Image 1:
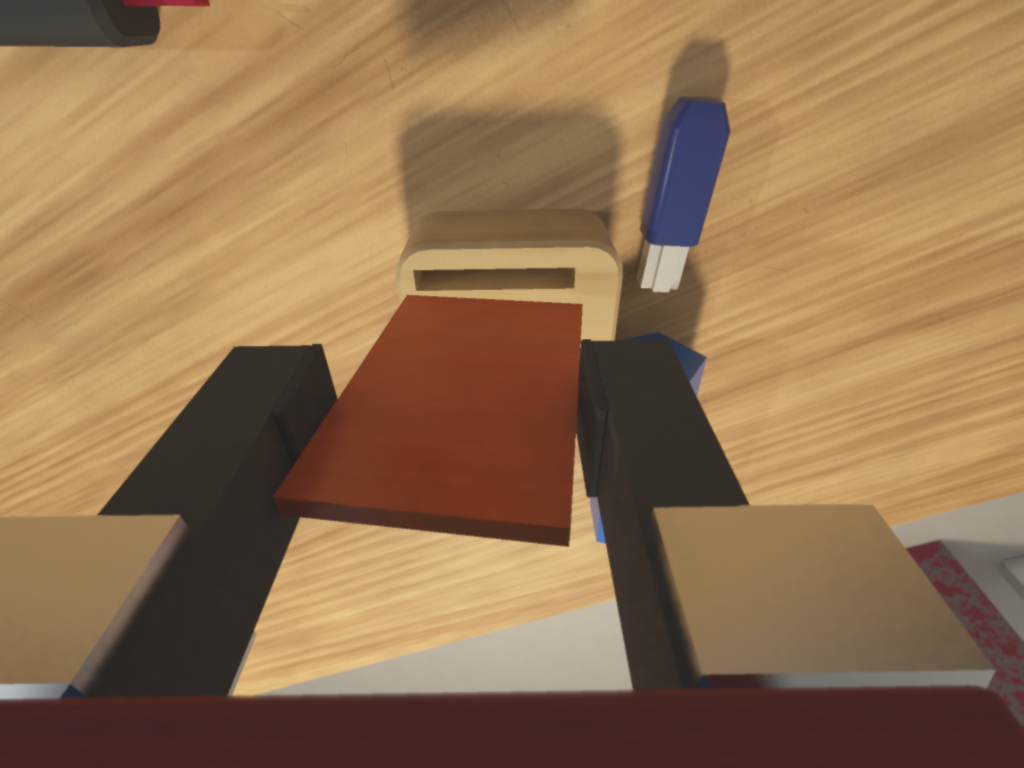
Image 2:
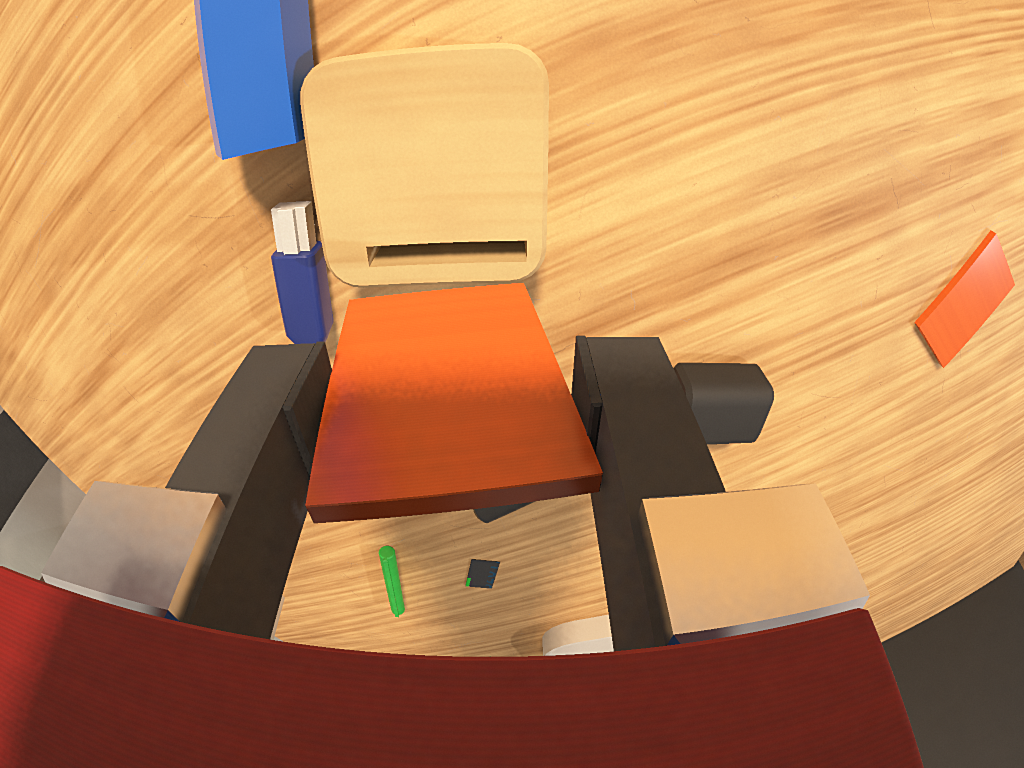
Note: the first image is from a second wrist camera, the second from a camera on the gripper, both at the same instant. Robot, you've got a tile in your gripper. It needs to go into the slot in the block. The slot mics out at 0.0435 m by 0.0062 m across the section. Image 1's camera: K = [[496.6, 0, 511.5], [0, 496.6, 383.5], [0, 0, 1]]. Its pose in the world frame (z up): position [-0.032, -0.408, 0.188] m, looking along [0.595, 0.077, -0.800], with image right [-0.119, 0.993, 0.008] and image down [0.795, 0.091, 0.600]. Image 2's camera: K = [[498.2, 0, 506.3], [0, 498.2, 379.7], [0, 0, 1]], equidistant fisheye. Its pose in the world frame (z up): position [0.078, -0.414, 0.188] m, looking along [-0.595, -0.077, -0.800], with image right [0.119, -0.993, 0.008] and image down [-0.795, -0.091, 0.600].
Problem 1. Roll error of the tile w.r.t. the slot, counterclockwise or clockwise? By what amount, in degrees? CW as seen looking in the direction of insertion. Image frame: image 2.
0 degrees

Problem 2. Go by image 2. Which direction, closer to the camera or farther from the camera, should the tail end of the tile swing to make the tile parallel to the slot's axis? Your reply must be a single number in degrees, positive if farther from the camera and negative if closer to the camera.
3

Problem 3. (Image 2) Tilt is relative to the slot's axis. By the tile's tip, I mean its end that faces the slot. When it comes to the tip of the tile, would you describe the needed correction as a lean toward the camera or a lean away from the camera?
Toward

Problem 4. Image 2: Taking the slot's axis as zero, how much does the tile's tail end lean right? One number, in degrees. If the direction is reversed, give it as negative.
8

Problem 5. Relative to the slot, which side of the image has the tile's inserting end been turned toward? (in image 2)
Left

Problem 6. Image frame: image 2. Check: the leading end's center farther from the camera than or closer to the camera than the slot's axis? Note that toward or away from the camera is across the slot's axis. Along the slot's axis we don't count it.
Farther

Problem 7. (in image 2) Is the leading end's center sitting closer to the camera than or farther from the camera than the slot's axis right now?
Farther

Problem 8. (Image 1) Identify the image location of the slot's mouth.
(494, 279)

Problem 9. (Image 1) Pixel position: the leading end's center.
(493, 306)

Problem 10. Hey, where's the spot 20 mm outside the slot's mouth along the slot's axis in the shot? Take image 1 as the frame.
(493, 315)

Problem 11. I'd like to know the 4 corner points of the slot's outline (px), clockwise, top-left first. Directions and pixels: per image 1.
(412, 270), (575, 267), (574, 288), (415, 291)

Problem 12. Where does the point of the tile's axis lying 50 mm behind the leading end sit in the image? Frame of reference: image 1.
(439, 460)

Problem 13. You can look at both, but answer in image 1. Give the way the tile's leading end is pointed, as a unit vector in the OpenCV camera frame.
[0.14, -0.60, 0.79]

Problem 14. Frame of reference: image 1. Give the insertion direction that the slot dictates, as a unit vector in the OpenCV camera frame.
[-0.01, -0.60, 0.80]

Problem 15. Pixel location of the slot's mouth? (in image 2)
(445, 253)

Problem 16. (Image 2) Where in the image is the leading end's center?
(436, 297)

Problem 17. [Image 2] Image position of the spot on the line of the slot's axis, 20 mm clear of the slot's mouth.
(437, 285)

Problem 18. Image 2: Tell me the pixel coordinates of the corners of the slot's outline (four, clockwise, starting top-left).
(366, 246), (526, 240), (526, 261), (369, 267)

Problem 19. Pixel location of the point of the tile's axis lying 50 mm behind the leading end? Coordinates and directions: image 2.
(449, 444)

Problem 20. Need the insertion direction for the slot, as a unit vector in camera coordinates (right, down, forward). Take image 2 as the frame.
[-0.01, -0.60, 0.80]

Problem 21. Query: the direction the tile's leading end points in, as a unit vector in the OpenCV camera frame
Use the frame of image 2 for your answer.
[-0.15, -0.59, 0.80]

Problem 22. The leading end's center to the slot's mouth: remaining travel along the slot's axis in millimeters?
20.7 mm

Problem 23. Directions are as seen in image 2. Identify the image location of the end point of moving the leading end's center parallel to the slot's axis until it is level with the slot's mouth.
(445, 262)

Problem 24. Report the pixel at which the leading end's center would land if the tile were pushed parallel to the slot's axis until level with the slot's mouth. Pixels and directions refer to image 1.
(495, 269)

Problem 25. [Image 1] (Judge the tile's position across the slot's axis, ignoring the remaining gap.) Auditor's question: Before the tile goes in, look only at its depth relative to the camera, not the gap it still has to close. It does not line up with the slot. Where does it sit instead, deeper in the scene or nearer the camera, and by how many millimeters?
Nearer the camera, 2.8 mm

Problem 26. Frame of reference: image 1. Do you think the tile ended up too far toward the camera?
Yes
